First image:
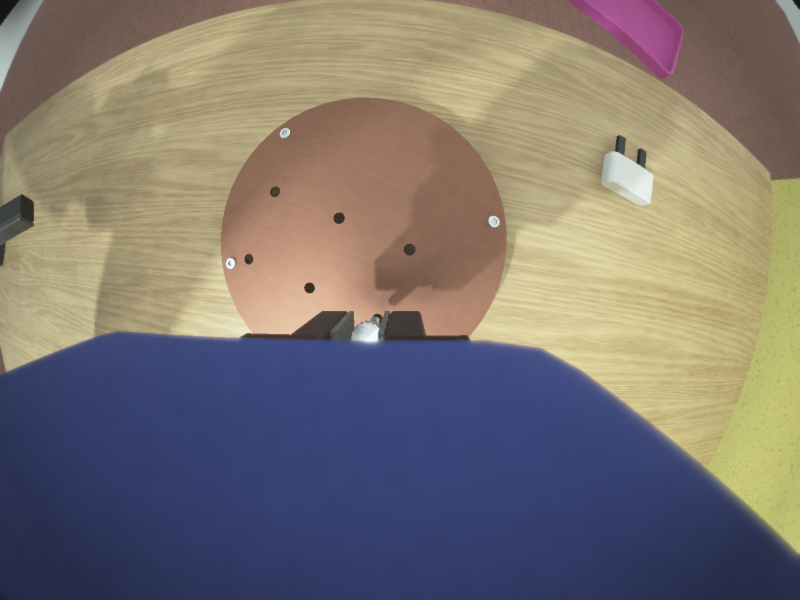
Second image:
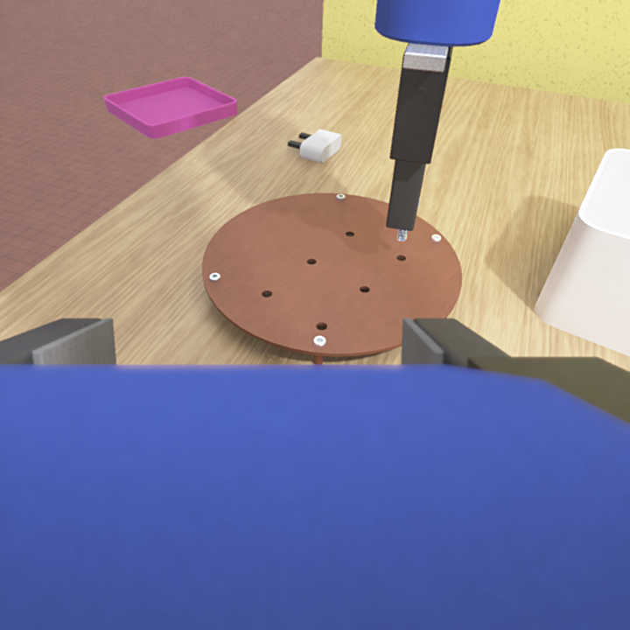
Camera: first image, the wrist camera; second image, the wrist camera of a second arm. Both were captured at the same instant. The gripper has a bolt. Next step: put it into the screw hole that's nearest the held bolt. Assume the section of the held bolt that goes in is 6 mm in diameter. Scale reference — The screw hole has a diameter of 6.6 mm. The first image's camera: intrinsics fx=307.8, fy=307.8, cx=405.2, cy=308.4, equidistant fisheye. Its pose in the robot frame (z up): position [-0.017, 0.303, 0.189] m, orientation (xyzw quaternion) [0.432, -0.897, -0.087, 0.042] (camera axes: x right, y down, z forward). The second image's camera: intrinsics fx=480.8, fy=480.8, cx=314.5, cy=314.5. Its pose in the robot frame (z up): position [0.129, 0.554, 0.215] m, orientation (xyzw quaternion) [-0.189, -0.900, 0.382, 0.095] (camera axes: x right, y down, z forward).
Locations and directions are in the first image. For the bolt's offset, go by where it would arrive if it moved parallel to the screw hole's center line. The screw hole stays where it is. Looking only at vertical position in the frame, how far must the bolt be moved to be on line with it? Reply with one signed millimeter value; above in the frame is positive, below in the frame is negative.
-2.0 mm
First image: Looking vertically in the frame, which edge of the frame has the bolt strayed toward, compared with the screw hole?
The top edge
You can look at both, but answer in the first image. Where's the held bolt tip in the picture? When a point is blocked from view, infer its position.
(374, 322)
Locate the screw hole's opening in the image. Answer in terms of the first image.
(377, 319)
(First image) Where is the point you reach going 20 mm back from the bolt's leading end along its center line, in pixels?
(370, 332)
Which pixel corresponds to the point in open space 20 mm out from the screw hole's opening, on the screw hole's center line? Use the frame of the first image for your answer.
(373, 328)
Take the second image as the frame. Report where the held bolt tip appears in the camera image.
(401, 239)
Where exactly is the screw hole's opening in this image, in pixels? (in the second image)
(401, 258)
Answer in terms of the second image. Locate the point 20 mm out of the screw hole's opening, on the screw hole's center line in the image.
(405, 233)
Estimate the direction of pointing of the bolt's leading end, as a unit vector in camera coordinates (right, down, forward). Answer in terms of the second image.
[-0.03, 0.72, 0.69]
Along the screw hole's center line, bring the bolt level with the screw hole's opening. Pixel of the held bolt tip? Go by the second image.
(398, 257)
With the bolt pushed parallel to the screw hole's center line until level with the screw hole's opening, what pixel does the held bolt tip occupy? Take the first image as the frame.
(377, 315)
